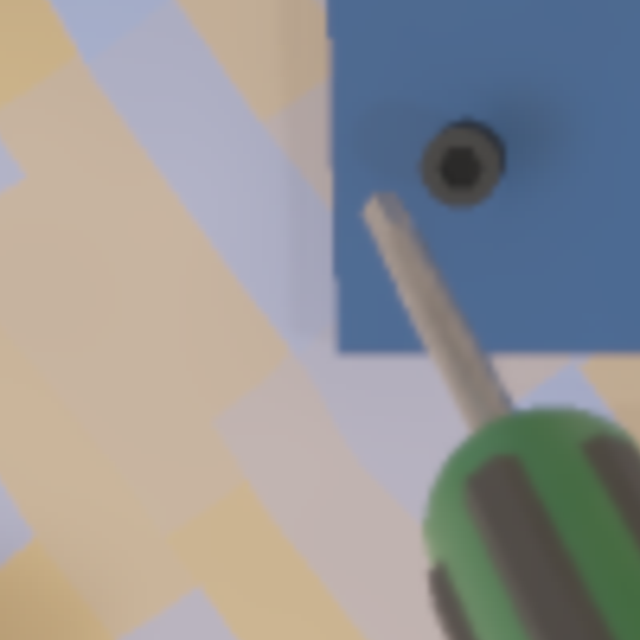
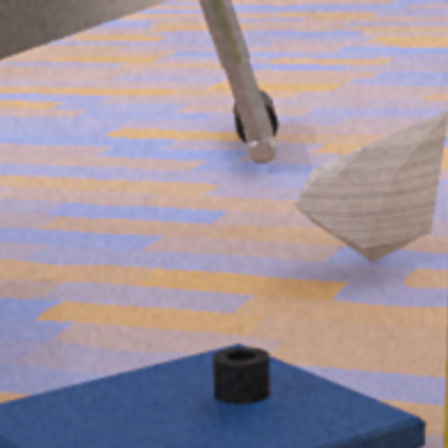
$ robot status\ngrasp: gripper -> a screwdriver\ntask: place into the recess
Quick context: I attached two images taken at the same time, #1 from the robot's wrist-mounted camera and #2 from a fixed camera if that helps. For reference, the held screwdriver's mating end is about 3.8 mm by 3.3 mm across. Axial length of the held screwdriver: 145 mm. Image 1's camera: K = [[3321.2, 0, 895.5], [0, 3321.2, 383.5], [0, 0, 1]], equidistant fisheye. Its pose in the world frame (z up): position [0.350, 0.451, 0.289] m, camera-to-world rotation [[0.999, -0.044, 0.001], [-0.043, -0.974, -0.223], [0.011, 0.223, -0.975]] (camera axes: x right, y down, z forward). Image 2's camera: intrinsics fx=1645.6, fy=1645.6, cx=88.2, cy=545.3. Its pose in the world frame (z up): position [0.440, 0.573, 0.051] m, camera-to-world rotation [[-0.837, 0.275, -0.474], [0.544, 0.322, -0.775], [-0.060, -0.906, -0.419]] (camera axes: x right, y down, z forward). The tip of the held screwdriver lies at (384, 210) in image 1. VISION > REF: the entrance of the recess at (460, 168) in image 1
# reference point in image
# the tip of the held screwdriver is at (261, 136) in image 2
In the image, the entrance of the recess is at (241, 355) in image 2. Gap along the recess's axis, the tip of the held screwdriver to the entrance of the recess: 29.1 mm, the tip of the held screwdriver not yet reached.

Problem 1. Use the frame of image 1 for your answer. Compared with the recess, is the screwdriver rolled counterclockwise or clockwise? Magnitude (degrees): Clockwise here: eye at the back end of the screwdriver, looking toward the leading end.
Unclear from this view: probably between 16° clockwise and 14° counterclockwise. I'd look again from closer, or from another side.

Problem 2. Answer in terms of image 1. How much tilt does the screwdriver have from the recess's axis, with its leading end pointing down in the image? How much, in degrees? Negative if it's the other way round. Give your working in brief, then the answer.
Leading end at (384, 210)
50 mm back along its center line: (485, 407)
If it were straight, that would be at (287, 330)
The difference has a component of 85.4 px down in the image
At about 13.58 px/mm, that's 85.4 / 13.58 = 6.3 mm
Its back end leans asin(6.3 / 50) = 7° that way, so its leading end points up in the image
Final answer: -7

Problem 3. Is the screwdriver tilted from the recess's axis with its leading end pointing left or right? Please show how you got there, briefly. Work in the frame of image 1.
Leading end at (384, 210)
50 mm back along its center line: (485, 407)
If it were straight, that would be at (287, 330)
The difference has a component of 191.2 px right
At about 13.71 px/mm, that's 191.2 / 13.71 = 13.9 mm
Its back end leans asin(13.9 / 50) = 16° that way, so its leading end points left
Final answer: Left
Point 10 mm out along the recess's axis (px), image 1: (447, 185)
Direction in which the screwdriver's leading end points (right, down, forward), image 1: [-0.29, -0.33, 0.90]
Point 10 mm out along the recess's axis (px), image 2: (239, 284)
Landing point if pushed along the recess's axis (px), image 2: (264, 352)
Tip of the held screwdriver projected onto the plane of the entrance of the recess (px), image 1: (427, 157)

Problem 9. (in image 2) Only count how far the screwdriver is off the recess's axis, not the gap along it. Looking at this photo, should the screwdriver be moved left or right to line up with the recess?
It should be moved left.

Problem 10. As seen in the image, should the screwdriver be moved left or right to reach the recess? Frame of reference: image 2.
Left
